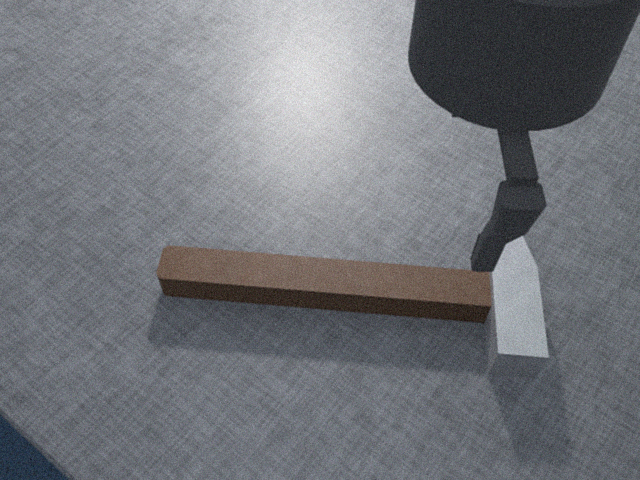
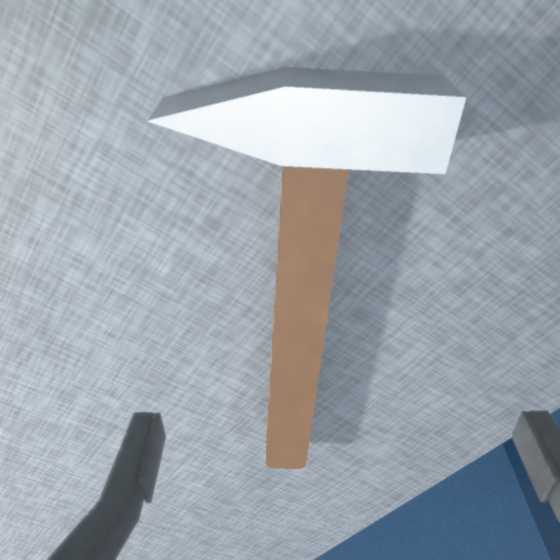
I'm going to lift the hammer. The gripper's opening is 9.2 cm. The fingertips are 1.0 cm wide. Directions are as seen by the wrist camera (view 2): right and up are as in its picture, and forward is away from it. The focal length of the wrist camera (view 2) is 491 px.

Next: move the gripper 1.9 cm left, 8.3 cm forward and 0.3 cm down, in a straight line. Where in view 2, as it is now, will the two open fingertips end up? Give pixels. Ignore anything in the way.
[165, 373] and [378, 372]

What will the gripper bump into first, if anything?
Nothing

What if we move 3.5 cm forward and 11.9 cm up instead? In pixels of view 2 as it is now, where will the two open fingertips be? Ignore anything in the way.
[188, 38] and [464, 35]

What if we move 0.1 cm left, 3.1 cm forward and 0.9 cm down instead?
[184, 422] and [467, 421]

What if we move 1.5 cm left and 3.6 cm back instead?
[39, 479] and [527, 478]
